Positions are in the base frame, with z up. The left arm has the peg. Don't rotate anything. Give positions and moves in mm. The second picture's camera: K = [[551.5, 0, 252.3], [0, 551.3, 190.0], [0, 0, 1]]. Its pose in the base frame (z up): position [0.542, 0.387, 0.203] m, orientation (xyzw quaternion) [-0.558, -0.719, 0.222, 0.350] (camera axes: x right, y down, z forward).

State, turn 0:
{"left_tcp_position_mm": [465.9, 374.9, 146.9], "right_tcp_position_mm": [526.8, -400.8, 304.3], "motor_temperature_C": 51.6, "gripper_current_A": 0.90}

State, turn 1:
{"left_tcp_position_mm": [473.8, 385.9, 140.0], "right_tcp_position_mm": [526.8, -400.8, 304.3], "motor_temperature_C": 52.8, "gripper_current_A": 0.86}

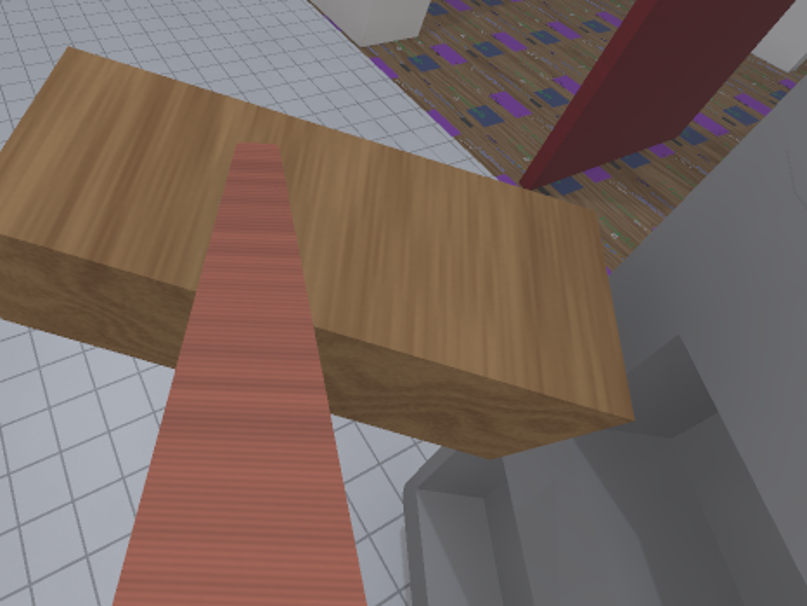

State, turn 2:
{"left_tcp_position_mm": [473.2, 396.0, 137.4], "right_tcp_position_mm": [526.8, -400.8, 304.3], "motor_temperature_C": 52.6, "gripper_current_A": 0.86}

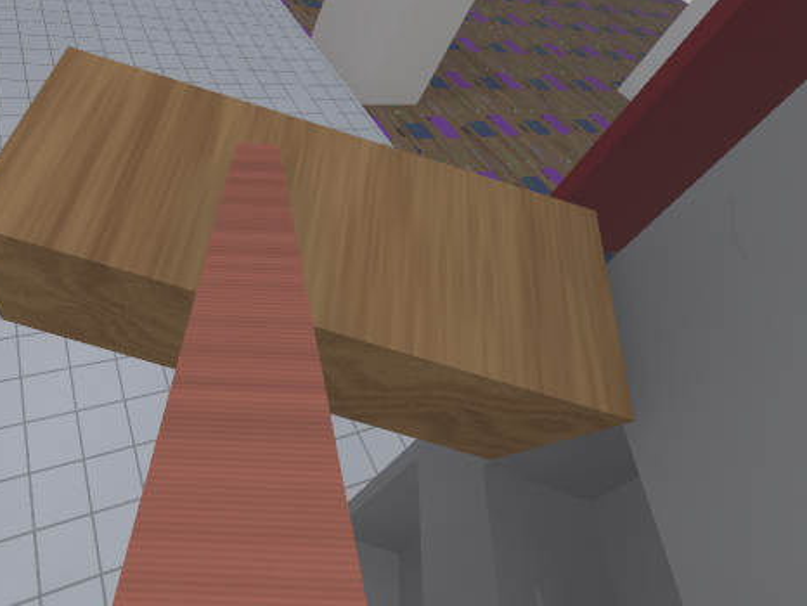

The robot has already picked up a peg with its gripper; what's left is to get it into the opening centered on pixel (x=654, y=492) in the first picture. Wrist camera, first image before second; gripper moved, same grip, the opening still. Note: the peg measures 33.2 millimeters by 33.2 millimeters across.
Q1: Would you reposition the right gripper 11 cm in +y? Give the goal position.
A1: [526.8, -290.8, 304.3]
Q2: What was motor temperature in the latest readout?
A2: 52.6 C
